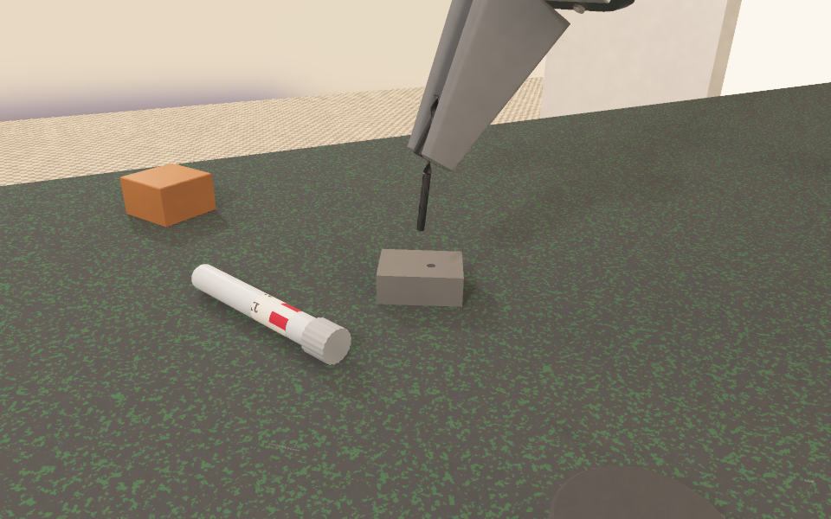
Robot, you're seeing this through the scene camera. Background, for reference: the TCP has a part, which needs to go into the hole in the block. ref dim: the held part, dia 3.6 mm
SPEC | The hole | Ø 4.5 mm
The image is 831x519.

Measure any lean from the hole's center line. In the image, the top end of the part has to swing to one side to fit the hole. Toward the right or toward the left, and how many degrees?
Toward the left, 5.0°
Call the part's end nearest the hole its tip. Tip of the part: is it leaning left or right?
Left.
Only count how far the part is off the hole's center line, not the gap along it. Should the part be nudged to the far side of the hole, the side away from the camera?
Yes
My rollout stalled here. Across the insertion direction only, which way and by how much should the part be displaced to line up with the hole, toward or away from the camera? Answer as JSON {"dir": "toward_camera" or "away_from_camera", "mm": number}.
{"dir": "away_from_camera", "mm": 29.6}
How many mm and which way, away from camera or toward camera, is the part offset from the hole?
29.6 mm toward the camera.
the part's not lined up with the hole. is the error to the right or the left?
to the left
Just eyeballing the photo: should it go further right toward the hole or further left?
It should go further right.
